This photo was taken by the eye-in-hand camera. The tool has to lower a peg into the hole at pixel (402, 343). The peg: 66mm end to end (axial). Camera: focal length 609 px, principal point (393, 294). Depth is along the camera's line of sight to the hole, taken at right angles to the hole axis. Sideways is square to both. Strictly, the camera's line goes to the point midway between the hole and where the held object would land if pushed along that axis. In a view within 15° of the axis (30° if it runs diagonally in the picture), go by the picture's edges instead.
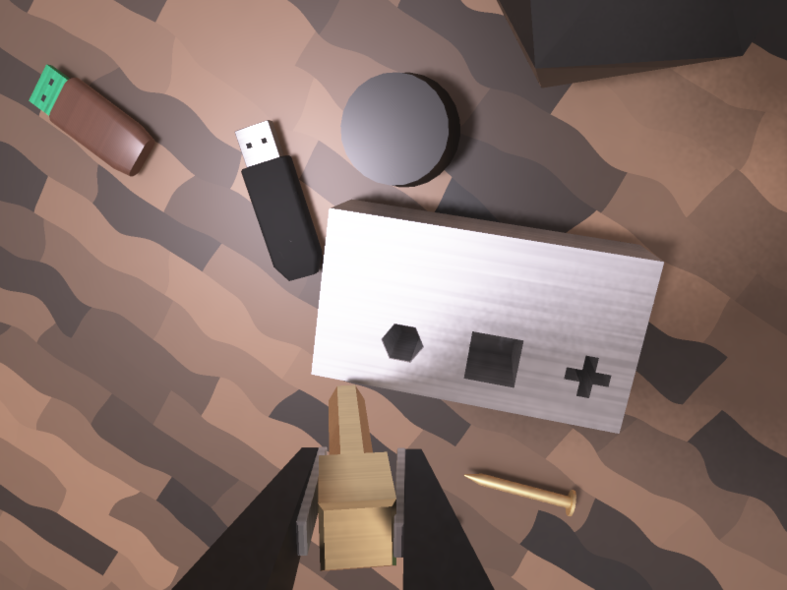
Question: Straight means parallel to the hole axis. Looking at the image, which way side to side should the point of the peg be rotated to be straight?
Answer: Right
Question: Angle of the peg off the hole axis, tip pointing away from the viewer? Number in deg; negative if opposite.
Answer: 7
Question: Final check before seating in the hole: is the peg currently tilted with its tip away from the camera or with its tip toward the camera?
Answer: It is tilted with its tip 7° away from the camera.
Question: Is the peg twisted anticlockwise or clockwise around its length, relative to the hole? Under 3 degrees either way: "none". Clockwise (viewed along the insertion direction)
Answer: Anticlockwise
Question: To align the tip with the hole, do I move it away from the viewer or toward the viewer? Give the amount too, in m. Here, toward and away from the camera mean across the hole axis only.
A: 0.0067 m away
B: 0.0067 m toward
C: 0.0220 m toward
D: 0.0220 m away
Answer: C
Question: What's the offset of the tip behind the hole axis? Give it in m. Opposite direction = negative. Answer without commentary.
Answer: 0.0220
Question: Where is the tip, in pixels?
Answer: (346, 400)
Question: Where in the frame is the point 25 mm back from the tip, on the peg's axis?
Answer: (349, 439)
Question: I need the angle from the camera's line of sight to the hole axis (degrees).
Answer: 20
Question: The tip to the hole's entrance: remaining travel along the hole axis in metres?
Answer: 0.0055 m
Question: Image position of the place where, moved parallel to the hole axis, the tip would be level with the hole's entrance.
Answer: (350, 392)
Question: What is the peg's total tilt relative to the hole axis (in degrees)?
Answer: 15
